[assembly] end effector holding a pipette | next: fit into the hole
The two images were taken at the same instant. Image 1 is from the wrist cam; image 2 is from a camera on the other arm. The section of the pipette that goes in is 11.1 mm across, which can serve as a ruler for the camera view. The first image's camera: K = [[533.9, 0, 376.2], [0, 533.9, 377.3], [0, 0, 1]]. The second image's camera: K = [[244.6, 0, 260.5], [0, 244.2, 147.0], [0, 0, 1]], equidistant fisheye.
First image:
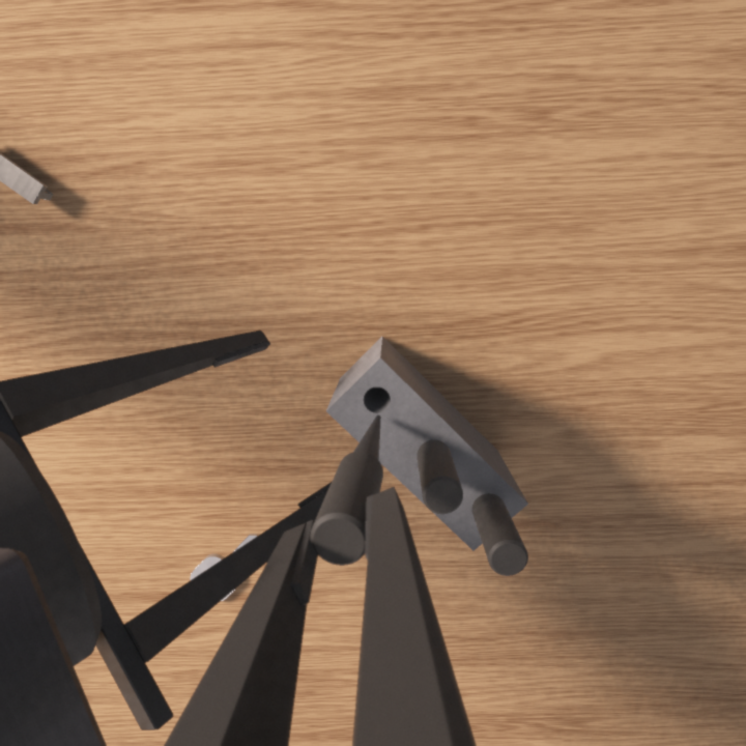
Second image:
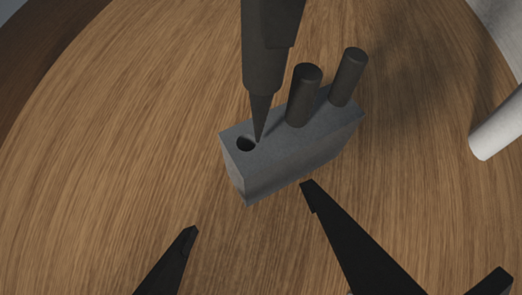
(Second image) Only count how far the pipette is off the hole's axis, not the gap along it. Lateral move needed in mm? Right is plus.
-6.4 mm

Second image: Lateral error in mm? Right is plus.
6.4 mm

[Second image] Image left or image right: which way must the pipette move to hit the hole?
Image left

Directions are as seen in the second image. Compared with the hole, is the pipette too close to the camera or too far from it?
Too close

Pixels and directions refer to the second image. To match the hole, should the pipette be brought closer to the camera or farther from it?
Farther

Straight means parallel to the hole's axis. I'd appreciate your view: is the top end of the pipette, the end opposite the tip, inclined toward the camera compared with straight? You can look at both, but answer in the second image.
Yes

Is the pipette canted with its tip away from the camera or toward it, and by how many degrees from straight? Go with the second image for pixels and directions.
Tip away from the camera, 5°
